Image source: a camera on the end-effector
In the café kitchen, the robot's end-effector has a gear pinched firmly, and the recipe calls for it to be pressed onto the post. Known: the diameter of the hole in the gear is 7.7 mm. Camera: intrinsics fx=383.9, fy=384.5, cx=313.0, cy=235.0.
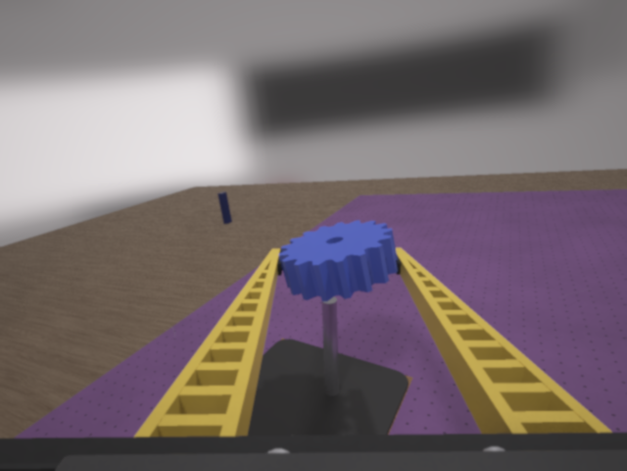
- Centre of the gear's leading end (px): [341, 272]
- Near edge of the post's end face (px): [329, 303]
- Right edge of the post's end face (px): [336, 299]
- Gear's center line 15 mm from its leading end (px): [334, 241]
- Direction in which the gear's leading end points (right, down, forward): [0.22, 0.93, 0.30]
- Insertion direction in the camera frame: [0.04, 0.94, 0.34]

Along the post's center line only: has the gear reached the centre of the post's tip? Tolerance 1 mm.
No
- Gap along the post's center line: 19 mm
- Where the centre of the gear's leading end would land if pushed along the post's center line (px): [342, 309]

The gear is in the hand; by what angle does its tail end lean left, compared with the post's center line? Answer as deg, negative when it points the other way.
11

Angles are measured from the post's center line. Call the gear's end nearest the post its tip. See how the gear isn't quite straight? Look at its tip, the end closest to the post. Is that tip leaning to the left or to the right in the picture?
Right

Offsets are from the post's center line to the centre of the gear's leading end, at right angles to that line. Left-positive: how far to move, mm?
6 mm

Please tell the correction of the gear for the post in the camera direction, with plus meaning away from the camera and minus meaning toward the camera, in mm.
+9 mm
